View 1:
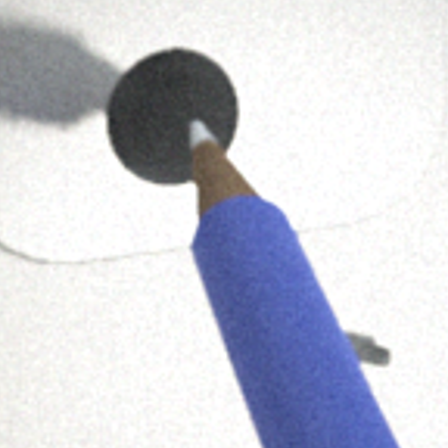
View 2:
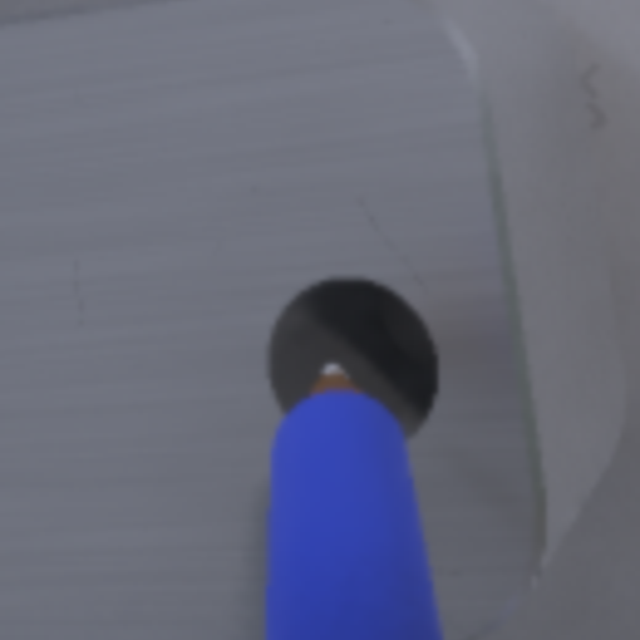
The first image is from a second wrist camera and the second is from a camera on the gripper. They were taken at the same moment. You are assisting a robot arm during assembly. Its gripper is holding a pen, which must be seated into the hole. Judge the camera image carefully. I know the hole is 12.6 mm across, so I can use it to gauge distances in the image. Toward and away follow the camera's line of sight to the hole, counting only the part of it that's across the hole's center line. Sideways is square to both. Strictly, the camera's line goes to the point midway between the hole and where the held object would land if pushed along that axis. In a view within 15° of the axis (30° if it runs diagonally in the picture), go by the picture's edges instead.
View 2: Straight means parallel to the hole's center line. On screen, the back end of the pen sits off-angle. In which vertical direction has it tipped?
Down
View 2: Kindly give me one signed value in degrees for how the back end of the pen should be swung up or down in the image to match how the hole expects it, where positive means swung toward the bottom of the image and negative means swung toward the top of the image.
-4°
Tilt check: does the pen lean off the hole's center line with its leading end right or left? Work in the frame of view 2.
Left
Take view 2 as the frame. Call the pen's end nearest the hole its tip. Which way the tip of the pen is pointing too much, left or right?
It points too much to the left.
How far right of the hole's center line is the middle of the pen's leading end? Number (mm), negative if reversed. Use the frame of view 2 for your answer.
-0.1
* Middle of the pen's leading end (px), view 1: [195, 125]
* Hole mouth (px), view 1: [174, 118]
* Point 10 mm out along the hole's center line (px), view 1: [212, 140]
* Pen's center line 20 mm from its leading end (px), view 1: [252, 265]
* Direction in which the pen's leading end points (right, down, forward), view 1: [-0.38, -0.52, 0.76]
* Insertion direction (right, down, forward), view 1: [-0.52, -0.21, 0.83]
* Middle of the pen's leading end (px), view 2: [332, 369]
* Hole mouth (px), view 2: [351, 367]
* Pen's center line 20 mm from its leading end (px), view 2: [340, 477]
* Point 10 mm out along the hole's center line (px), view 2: [304, 400]
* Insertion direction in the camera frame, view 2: [0.34, 0.01, 0.94]
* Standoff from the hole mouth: 3.9 mm
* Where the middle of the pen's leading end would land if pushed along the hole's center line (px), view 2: [349, 357]
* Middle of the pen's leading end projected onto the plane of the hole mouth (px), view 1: [181, 117]
